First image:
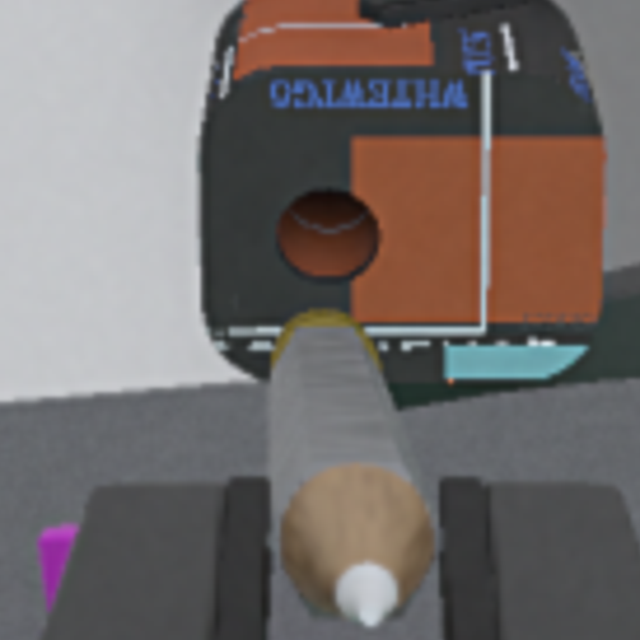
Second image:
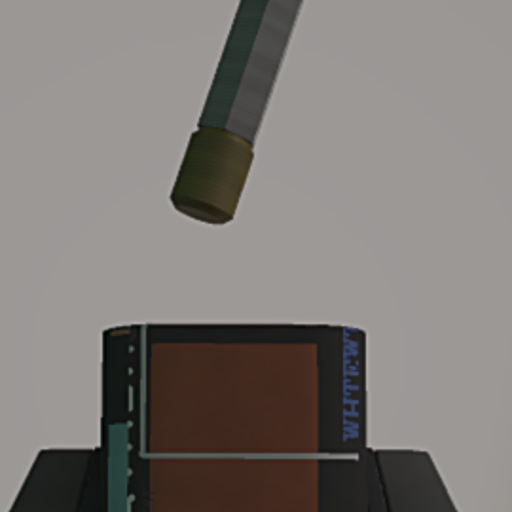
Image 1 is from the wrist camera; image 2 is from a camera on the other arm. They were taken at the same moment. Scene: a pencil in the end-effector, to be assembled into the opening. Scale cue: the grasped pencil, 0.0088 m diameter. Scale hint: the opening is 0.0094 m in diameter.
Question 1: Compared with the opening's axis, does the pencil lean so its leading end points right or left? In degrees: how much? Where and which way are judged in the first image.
1° left

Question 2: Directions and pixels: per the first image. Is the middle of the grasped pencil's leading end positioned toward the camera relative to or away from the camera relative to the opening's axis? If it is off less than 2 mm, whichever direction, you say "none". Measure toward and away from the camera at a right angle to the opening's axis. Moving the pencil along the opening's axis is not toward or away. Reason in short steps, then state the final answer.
The first image: leading end at (323, 361), opening at (327, 237)
The second image: leading end at (198, 215), opening at (230, 350)
Let g be the gap along the axis, d the offset away from the first image's camera, and s the offset to the right in the first image
s ≈ -0.1 mm
In the first image it looks 10.4 mm out along the axis: 0.36 g + 0.93 d = 10.4
In the second image it looks 17.8 mm out along the axis: 0.99 g + 0.12 s = 17.8
Solving: g = 18.0 mm, d = 4.2 mm
=> Away

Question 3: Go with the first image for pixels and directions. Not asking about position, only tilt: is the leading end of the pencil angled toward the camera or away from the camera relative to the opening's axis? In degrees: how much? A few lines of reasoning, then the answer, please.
If it were straight, the pencil would be seen about 24° from end-on
It's seen about 6° from end-on
Its tail end leans 24 - 6 = 18° toward the camera, so its leading end points away from the camera
=> 18° away
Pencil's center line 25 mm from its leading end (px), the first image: (329, 393)
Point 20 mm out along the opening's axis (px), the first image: (325, 324)
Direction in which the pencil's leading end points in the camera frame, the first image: [-0.02, -0.04, 1.00]
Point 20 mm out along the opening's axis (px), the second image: (230, 199)
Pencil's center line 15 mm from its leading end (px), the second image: (235, 109)
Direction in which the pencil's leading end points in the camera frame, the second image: [-0.32, 0.95, -0.07]
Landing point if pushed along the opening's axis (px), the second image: (197, 350)
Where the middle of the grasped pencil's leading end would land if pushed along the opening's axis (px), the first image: (325, 280)
